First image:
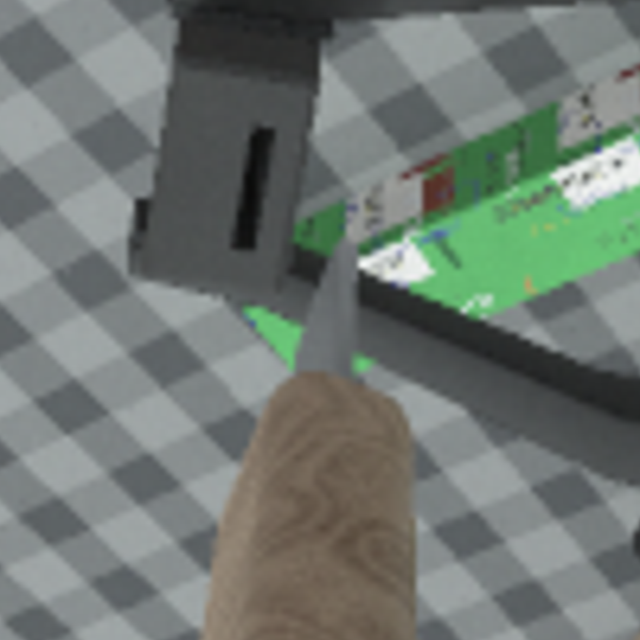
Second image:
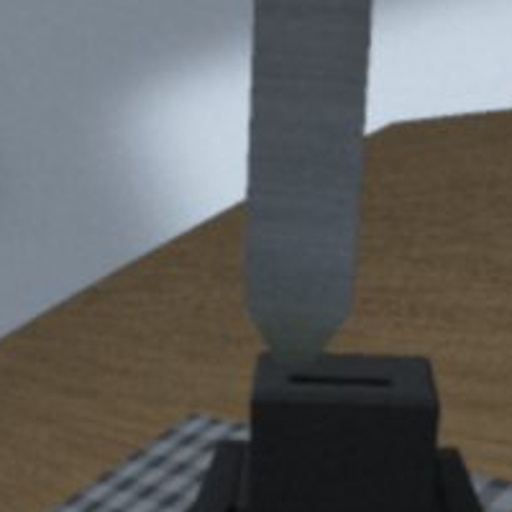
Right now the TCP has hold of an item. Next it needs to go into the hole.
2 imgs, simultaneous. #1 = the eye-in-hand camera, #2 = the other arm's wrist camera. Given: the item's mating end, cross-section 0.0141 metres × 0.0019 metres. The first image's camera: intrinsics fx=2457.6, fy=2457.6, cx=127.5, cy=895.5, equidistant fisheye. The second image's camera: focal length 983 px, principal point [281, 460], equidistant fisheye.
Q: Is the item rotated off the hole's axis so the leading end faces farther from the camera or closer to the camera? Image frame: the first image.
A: Farther
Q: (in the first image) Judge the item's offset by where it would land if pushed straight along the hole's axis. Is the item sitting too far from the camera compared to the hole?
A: Yes
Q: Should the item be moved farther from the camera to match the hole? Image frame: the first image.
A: No
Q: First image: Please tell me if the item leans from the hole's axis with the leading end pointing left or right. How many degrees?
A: 2° right
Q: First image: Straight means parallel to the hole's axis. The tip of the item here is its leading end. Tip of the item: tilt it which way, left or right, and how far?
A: 2° to the left
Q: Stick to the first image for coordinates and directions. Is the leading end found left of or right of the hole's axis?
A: Right
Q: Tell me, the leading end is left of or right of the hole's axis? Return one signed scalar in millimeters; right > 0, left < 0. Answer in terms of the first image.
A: 8
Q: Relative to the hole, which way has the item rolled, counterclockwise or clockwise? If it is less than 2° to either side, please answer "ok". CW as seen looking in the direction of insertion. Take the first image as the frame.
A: Clockwise
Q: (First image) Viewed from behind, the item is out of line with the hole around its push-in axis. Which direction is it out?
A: Clockwise
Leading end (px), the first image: [327, 275]
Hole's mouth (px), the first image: [253, 189]
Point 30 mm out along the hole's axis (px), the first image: [251, 278]
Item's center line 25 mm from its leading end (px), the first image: [322, 349]
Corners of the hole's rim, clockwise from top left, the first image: [252, 125], [276, 129], [254, 251], [231, 248]
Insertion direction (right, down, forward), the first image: [0.05, -0.56, 0.83]
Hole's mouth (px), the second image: [341, 380]
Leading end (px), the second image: [294, 364]
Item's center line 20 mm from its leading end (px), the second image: [302, 215]
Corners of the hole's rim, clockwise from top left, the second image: [289, 374], [392, 378], [393, 386], [289, 382]
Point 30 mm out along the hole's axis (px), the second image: [350, 173]
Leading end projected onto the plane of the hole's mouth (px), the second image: [292, 407]
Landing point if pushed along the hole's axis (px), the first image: [326, 256]
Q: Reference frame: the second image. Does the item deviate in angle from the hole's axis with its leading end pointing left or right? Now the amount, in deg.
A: 1° left
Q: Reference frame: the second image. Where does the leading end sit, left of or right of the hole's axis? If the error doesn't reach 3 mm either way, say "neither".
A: Left
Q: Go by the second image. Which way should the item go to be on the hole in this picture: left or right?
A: right
